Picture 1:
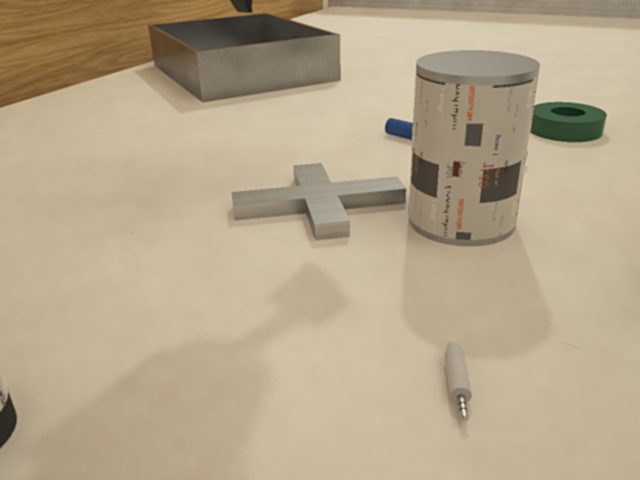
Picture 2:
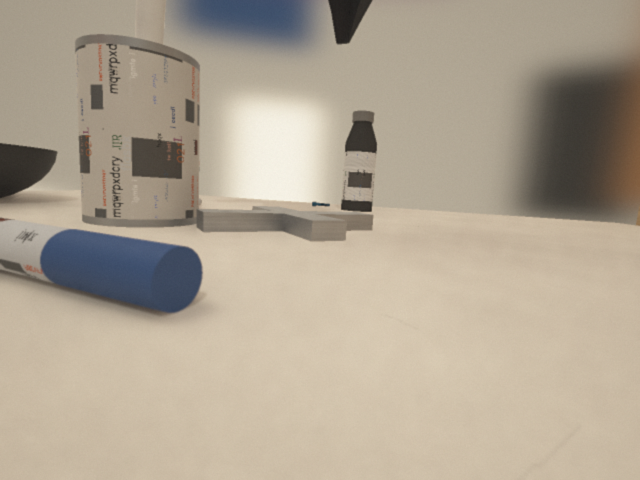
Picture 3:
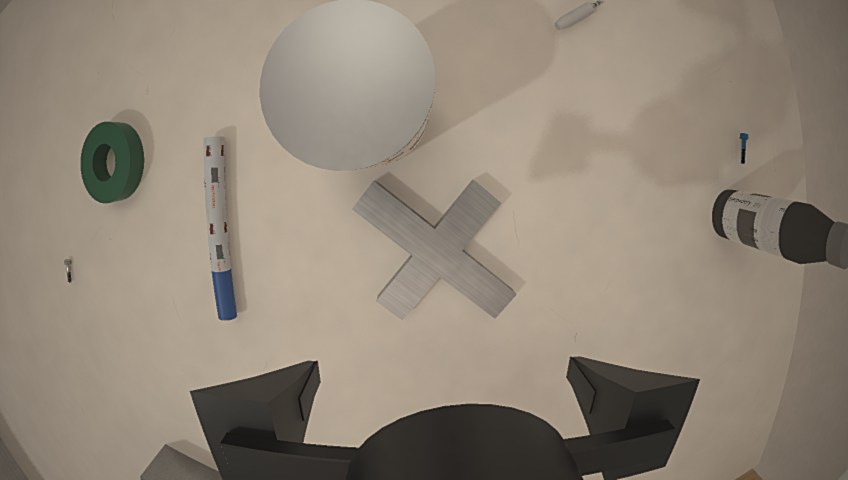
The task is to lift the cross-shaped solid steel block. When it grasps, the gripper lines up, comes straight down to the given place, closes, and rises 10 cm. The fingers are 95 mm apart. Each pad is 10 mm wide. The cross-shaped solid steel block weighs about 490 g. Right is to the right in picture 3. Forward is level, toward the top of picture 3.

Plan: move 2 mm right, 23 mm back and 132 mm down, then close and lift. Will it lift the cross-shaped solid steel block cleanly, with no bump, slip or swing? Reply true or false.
false

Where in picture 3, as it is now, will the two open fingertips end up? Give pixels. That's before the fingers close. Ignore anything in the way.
(370, 301) and (501, 300)
